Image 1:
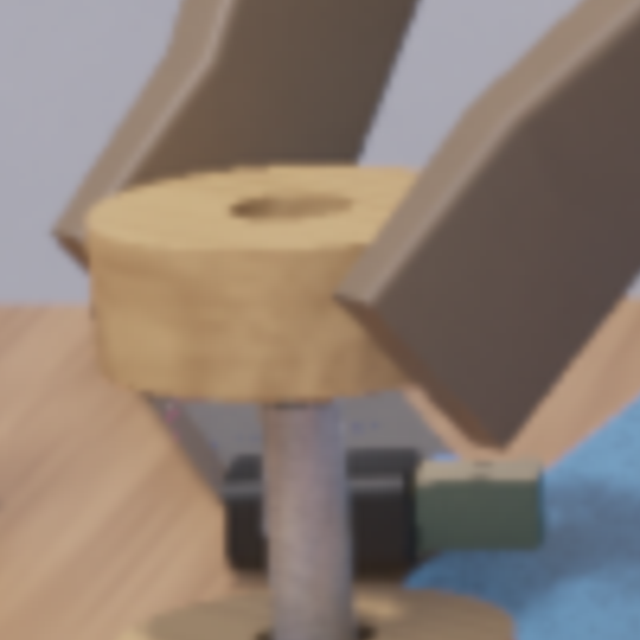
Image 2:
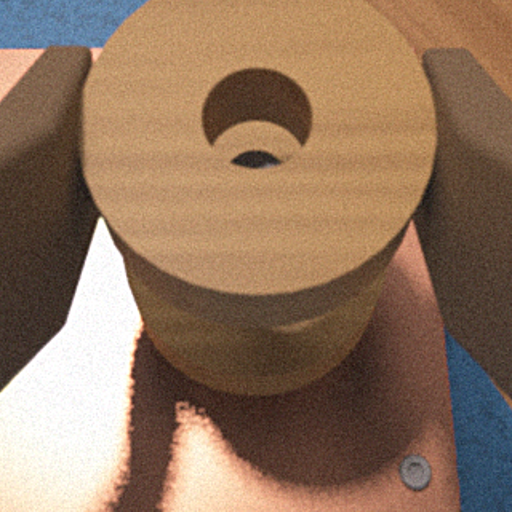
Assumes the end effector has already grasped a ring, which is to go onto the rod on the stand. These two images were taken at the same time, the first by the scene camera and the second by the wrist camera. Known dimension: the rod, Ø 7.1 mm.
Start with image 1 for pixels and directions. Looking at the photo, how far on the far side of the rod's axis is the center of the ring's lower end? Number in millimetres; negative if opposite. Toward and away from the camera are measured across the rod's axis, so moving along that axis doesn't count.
+0.2
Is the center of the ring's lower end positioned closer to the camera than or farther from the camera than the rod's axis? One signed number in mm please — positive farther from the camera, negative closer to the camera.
+0.2
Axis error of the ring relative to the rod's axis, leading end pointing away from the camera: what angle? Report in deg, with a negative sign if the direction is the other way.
0
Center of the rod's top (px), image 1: (301, 399)
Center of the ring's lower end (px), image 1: (298, 355)
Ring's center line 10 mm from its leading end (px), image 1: (292, 240)
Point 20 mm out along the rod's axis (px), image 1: (287, 169)
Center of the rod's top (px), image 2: (255, 179)
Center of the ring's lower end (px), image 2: (256, 167)
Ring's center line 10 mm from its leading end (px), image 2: (257, 129)
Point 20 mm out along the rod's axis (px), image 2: (255, 101)
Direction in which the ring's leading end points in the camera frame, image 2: [0.00, 0.49, 0.87]
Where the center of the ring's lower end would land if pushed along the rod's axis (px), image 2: (256, 179)
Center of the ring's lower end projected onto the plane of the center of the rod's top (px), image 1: (301, 398)
